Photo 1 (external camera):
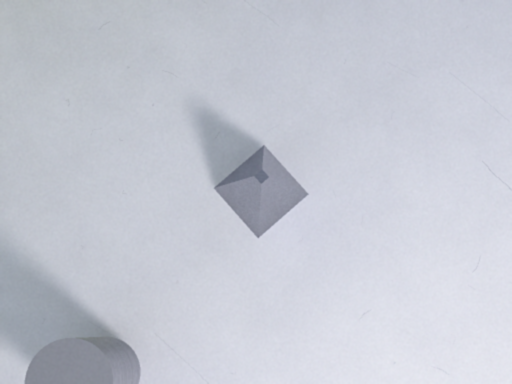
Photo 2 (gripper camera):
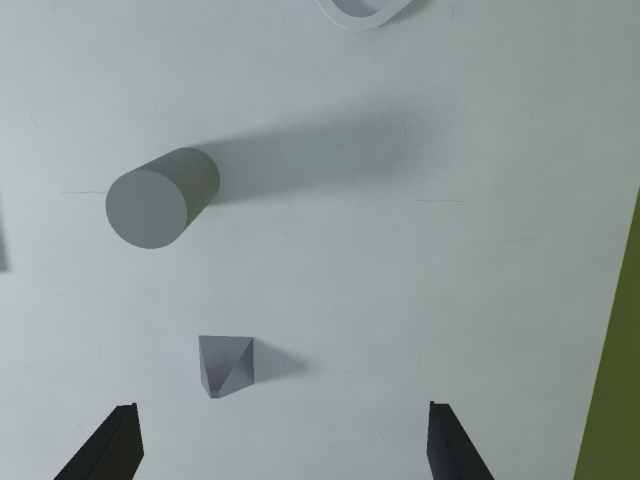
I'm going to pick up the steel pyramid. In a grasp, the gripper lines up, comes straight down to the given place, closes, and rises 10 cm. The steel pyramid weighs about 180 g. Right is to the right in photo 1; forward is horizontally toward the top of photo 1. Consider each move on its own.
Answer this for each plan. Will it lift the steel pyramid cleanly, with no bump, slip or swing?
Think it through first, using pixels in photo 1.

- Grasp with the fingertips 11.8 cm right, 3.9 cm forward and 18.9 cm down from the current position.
Open fingertips: (208, 132) and (292, 218)
Their height above the table: 2.2 cm
Way in: clear.
The fingers overlap it by 1.8 cm from their tips.
Width at the pads: 1.9 cm
Once gripped, the pads press on it about 20° from head-on.
Weight: about 180 g
Center of mass: (261, 187), 0.1 cm horizontally from the middle of where it's gripped
The pads can hold that.
Answer: Yes.

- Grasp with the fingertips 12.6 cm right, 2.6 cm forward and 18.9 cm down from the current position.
Open fingertips: (222, 155) and (307, 242)
Their height above the table: 2.2 cm
Way in: clear.
The fingers overlap it by 1.8 cm from their tips.
Width at the pads: 1.9 cm
Once gripped, the pads press on it about 20° from head-on.
Weight: about 180 g
Center of mass: (261, 187), 0.4 cm horizontally from the middle of where it's gripped
The pads can hold that.
Answer: Yes.
